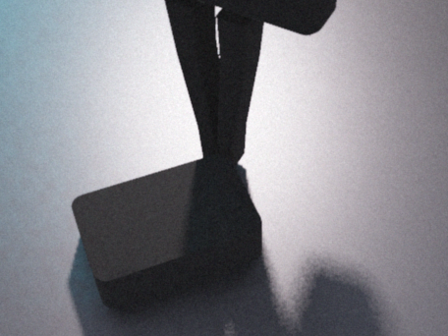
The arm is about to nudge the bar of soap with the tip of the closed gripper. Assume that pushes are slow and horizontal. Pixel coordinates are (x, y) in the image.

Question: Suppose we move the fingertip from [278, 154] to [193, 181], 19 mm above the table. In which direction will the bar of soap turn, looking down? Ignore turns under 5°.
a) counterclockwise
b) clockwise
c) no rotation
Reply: a
